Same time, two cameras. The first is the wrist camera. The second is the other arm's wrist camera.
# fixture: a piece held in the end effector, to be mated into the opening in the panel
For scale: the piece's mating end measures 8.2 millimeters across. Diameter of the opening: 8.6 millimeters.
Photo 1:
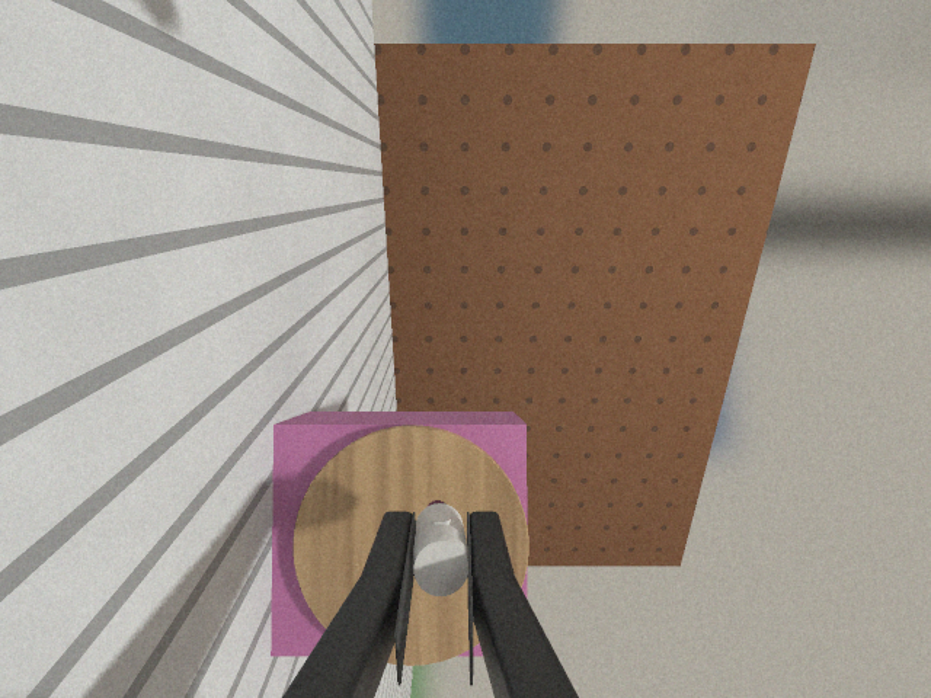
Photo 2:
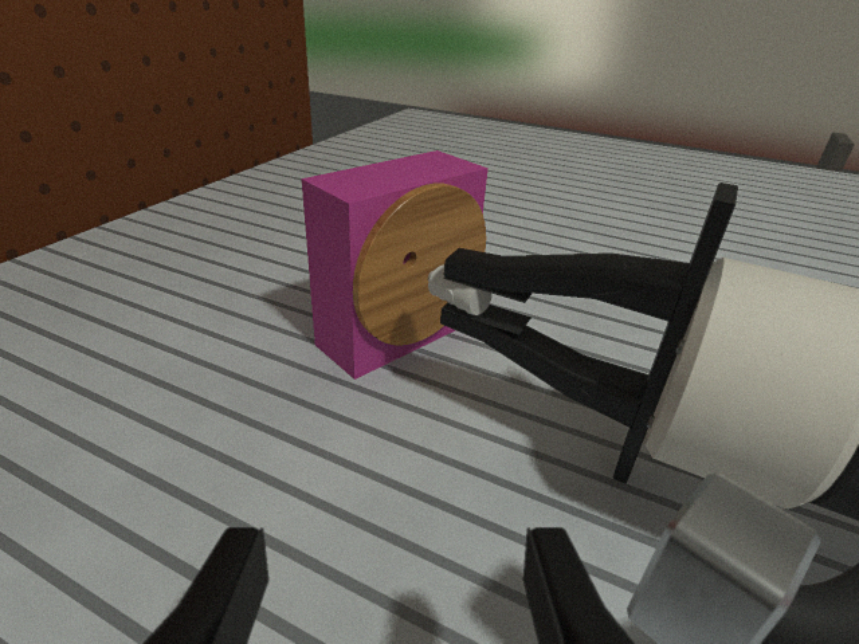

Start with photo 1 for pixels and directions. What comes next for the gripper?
Swing the piece's back end 4° left, pivoting on its tip. Shift the piece 0.9 mm left and 5.1 mm to the far side. Then push it straight in.

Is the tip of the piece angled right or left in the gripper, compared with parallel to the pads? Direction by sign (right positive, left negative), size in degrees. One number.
-4
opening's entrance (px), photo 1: (437, 511)
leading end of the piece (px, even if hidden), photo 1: (438, 520)
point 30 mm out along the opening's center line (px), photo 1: (432, 547)
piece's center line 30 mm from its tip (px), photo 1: (441, 566)
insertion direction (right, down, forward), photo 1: [0.00, 0.03, 1.00]
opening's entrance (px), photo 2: (410, 259)
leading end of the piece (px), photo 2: (432, 276)
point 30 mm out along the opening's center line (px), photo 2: (452, 283)
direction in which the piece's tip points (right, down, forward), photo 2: [-0.66, -0.38, 0.65]
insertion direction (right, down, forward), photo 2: [-0.66, -0.44, 0.61]
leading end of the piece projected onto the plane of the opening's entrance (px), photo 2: (402, 259)
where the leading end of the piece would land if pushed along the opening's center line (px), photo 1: (441, 498)

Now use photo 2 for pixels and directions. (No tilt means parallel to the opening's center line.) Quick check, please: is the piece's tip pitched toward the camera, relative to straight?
No

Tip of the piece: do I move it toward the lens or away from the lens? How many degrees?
Toward the lens, 2°
